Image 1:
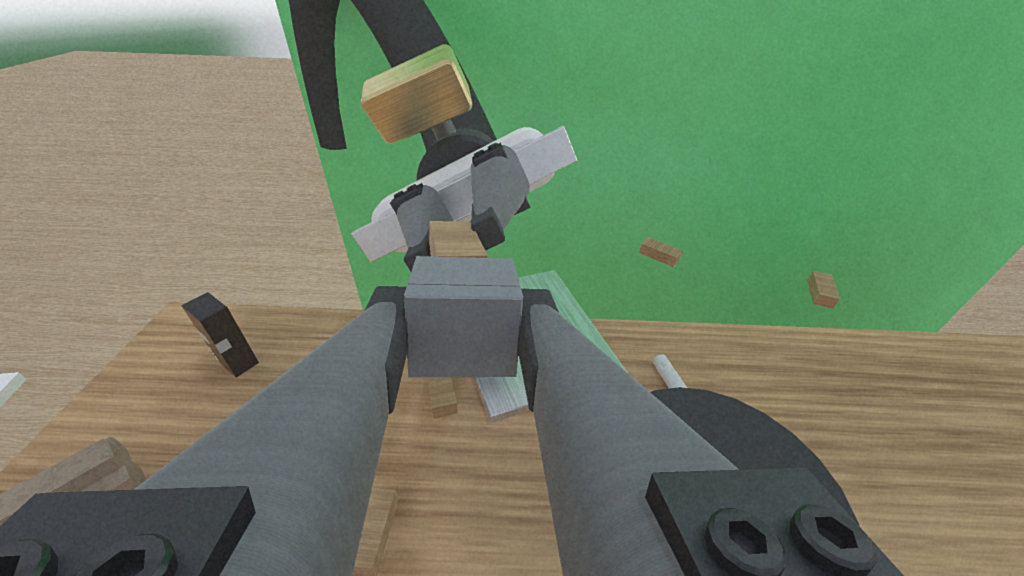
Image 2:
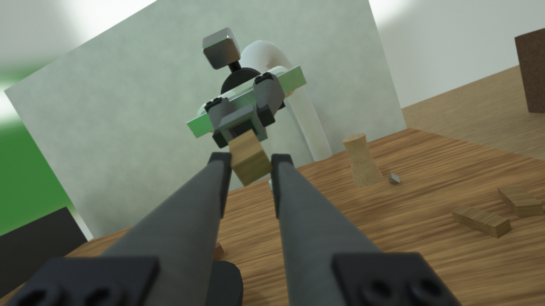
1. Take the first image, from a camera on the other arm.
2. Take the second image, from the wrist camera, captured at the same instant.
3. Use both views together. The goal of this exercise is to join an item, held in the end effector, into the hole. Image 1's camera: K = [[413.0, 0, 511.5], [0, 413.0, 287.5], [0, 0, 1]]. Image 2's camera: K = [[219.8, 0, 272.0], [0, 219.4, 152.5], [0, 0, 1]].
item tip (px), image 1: (462, 273)
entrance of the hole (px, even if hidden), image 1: (464, 293)
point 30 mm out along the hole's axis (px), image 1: (465, 255)
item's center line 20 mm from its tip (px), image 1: (454, 250)
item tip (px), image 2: (244, 143)
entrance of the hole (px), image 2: (243, 133)
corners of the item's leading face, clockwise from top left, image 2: (228, 142), (251, 128), (261, 145), (238, 157)
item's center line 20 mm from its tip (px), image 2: (248, 155)
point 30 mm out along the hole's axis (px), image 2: (242, 151)
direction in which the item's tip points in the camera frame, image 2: [-0.22, -0.34, 0.91]
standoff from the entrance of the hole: 17.3 mm
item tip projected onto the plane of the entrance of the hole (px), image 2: (245, 133)
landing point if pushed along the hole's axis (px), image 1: (461, 297)
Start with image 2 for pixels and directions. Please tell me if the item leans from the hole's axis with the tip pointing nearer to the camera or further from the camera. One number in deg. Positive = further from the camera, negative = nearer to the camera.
5
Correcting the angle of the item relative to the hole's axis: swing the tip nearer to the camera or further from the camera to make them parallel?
nearer
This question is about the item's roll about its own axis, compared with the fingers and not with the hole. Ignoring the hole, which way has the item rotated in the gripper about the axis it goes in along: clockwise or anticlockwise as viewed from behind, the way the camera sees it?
anticlockwise
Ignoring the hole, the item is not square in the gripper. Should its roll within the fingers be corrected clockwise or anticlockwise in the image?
Clockwise
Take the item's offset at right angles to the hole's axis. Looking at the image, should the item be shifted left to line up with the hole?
Yes
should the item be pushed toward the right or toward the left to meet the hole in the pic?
toward the left
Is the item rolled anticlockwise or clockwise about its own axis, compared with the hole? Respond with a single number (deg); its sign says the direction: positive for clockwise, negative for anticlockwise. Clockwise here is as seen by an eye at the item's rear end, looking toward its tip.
-1
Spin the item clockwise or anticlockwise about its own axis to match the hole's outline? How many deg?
1° clockwise
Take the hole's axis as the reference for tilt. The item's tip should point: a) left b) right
b
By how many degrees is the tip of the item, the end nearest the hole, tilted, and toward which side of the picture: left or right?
7° to the left
